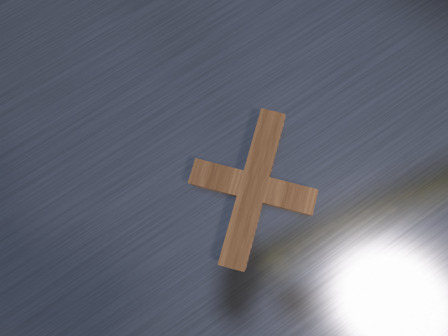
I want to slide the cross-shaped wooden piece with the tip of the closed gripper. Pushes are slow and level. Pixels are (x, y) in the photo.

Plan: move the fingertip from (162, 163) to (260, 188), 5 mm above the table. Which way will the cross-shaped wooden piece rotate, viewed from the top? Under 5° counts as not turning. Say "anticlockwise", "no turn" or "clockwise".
no turn
